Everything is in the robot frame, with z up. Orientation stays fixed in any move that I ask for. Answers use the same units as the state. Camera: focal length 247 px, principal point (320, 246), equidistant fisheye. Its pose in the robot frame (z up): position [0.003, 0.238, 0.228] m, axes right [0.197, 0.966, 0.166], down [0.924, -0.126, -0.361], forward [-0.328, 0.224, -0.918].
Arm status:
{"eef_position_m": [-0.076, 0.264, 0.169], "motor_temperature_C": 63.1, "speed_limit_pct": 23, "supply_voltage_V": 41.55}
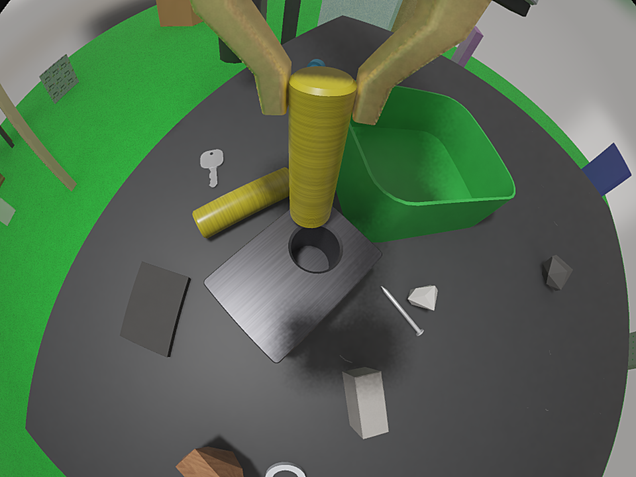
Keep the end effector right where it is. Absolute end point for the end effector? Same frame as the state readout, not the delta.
[-0.076, 0.264, 0.169]
